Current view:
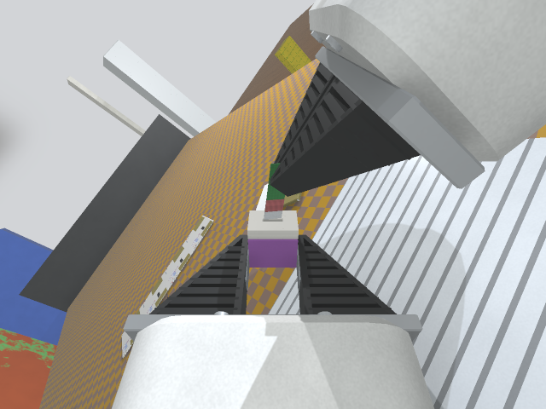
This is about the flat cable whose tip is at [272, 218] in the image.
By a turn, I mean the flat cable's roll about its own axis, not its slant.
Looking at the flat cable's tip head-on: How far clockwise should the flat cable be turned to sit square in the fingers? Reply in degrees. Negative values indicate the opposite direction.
-17.6
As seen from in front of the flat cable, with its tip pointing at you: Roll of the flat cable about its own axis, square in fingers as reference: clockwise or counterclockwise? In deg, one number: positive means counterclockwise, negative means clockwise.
-17.6
